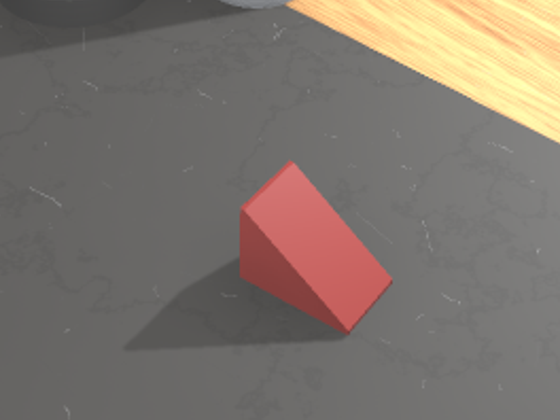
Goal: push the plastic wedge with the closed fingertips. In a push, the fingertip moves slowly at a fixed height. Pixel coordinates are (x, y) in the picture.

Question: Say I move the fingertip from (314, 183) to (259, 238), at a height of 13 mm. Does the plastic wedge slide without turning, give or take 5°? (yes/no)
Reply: no
